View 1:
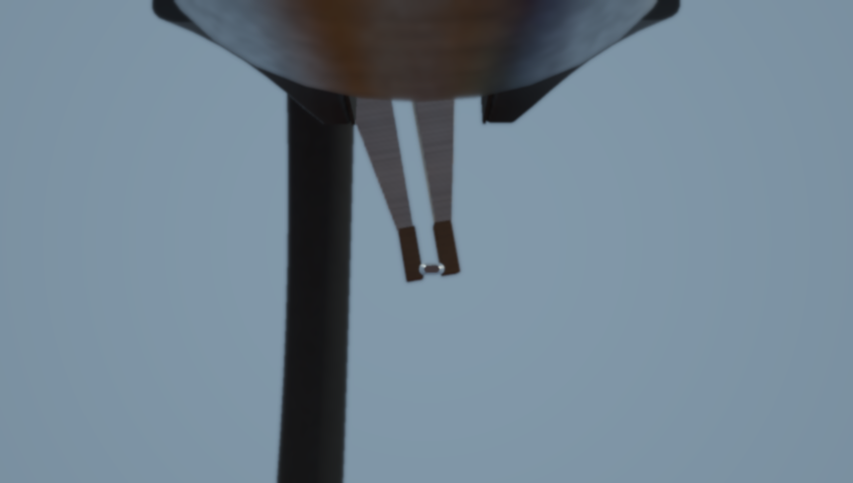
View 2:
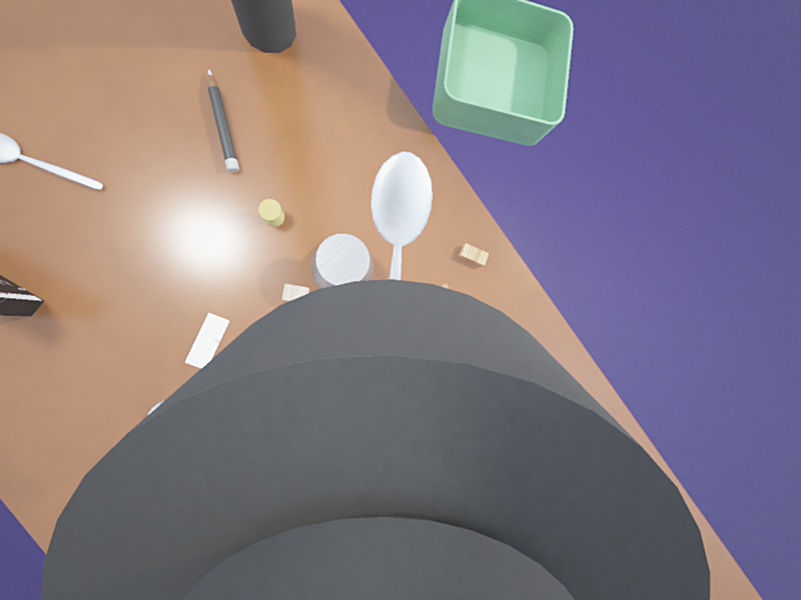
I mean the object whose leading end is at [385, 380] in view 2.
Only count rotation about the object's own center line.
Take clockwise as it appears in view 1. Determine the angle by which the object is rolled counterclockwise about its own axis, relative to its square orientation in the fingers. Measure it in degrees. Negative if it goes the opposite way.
-8.0
